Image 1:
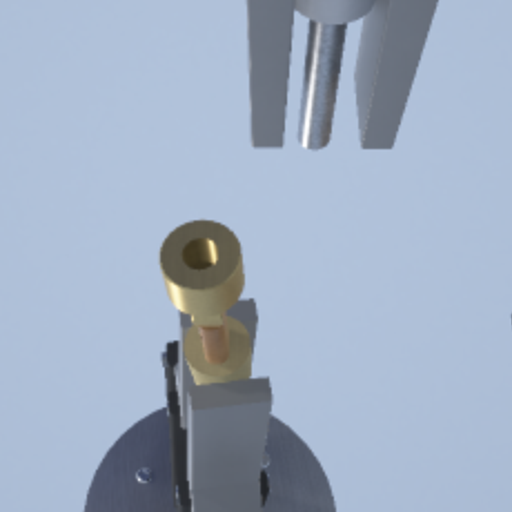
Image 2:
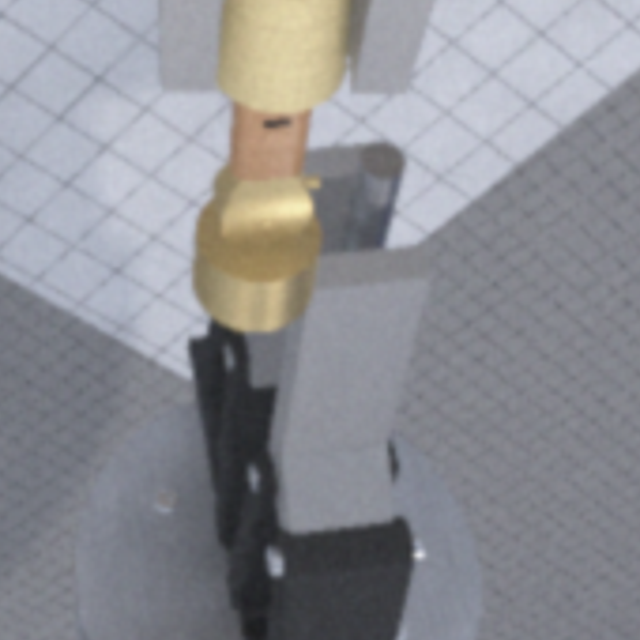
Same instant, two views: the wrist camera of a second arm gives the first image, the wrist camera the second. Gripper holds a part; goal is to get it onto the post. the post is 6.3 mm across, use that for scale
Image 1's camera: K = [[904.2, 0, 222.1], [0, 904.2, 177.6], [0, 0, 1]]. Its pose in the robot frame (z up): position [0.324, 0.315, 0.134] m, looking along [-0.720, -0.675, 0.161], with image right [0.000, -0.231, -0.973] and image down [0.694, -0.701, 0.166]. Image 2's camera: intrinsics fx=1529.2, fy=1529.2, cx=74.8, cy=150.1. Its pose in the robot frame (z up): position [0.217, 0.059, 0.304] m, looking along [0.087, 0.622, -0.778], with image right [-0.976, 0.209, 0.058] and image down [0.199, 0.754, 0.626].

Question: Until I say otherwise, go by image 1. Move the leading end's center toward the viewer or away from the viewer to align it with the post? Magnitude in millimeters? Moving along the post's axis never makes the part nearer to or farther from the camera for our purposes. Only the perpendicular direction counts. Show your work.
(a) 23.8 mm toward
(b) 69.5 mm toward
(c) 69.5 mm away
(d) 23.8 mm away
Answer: Image 1: leading end at (200, 253), post at (313, 136)
Image 2: leading end at (252, 283), post at (382, 160)
Let g be the gap along the axis, d the offset away from image 1's camera, and s the offset to the right in image 1
s ≈ -20.0 mm
In image 1 it looks 23.5 mm out along the axis: 0.63 g - 0.77 d - 0.07 s = 23.5
In image 2 it looks -18.5 mm out along the axis: 0.63 g + 0.35 d + 0.7 s = -18.5
Solving: g = 6.1 mm, d = -23.8 mm
Final answer: d

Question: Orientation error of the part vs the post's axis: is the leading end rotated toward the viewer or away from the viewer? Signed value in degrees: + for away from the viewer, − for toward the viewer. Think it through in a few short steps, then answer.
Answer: Leading end at (200, 253)
50 mm back along its center line: (221, 367)
If it were straight, that would be at (205, 369)
The difference has a component of 3.1 px away from the viewer
At about 4.12 px/mm, that's 3.1 / 4.12 = 0.8 mm
Its rear end leans asin(0.8 / 50) = 1° that way, so its leading end points toward the viewer
Final answer: -1

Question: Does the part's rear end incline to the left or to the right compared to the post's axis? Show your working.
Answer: Leading end at (200, 253)
50 mm back along its center line: (221, 367)
If it were straight, that would be at (205, 369)
The difference has a component of 16.2 px to the right
At about 4.42 px/mm, that's 16.2 / 4.42 = 3.7 mm
Its rear end leans asin(3.7 / 50) = 4° that way, so its leading end points to the left
Final answer: right

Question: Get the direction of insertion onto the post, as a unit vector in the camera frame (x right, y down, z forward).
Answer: [0.00, -0.59, -0.81]

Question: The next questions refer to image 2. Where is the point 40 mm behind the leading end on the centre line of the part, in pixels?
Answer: (278, 53)

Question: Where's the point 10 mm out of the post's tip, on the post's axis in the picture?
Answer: (393, 114)

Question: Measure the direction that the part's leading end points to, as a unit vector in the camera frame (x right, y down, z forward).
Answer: [0.02, 0.67, 0.74]

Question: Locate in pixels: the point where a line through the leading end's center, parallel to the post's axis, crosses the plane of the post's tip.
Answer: (249, 309)

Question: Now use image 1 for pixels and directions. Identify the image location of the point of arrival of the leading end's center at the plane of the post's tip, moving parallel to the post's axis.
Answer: (199, 236)
